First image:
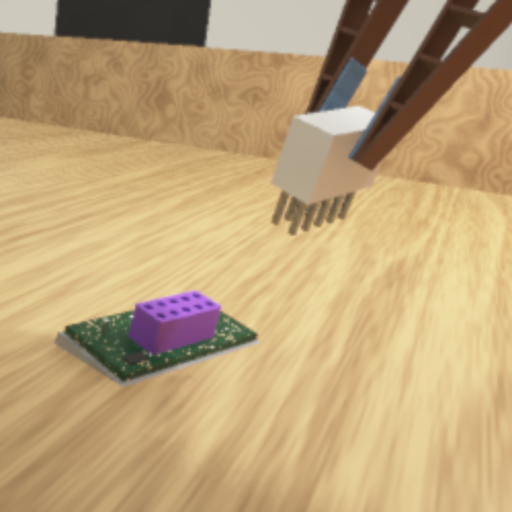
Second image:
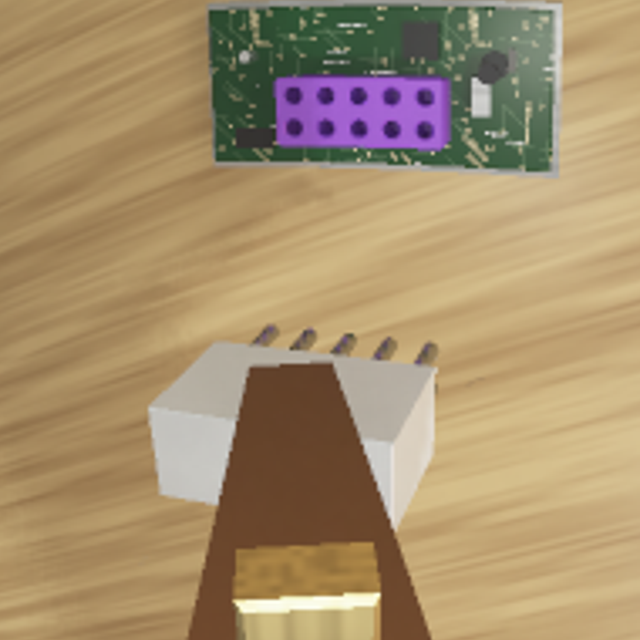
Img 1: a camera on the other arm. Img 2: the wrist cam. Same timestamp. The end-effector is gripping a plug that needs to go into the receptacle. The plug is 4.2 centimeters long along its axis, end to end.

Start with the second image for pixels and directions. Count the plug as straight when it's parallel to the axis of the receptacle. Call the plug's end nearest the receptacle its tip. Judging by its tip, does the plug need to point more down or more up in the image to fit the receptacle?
down

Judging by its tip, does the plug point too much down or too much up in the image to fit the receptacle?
up

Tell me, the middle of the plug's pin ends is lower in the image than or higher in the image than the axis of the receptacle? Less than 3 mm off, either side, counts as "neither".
lower

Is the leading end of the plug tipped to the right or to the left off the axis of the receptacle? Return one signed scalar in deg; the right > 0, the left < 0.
6
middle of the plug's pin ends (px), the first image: [308, 220]
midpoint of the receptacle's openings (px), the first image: [179, 304]
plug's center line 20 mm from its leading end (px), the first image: [326, 174]
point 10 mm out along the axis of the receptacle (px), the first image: [184, 285]
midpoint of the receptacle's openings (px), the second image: [357, 112]
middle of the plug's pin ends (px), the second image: [350, 359]
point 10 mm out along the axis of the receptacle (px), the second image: [349, 115]
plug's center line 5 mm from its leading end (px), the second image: [342, 370]
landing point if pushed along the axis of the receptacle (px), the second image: [396, 285]
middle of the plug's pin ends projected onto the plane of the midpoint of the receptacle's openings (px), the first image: [268, 349]

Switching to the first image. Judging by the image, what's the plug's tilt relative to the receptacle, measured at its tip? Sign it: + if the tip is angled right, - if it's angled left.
-2°

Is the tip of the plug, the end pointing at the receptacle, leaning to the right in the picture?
No
